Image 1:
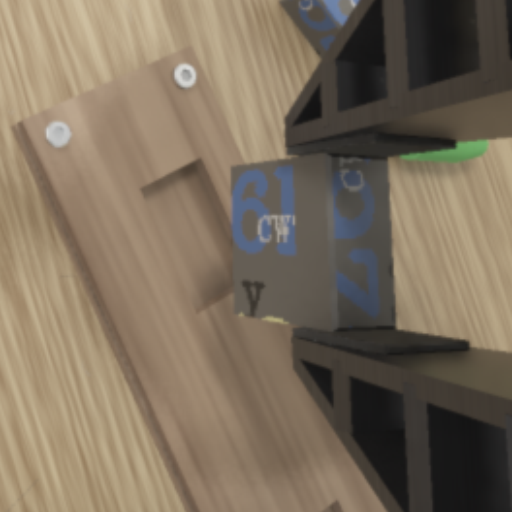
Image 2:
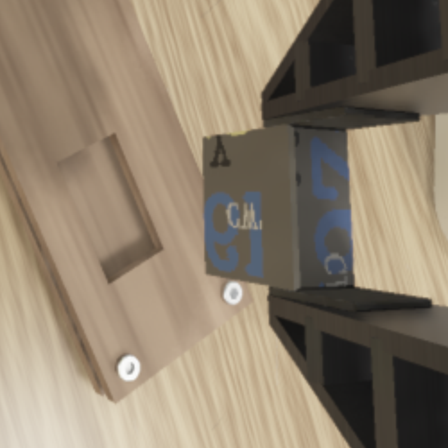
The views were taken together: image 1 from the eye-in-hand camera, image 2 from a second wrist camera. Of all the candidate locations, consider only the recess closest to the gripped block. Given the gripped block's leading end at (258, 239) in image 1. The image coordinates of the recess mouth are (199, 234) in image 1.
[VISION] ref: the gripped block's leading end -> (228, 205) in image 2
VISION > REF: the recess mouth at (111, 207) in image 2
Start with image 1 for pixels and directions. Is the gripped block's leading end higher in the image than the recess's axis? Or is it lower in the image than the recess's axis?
lower
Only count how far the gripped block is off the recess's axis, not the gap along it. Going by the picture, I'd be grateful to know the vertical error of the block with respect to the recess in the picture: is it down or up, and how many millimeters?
Down, 0.9 mm
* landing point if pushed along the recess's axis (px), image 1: (172, 238)
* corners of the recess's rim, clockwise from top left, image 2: (56, 162), (115, 132), (164, 249), (108, 284)
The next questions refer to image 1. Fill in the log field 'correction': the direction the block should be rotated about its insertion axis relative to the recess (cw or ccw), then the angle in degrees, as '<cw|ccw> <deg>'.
ccw 27
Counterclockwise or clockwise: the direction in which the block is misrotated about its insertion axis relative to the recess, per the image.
clockwise
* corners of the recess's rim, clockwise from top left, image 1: (139, 188), (201, 157), (255, 278), (197, 314)
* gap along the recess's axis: 28.8 mm
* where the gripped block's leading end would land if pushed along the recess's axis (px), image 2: (136, 203)
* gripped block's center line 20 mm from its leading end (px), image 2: (316, 206)
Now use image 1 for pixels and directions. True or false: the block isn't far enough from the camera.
True
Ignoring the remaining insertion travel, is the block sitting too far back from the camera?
No.
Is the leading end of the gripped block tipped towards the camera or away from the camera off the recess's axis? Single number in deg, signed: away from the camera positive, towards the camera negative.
-3
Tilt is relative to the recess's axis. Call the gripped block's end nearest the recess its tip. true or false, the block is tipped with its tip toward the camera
true
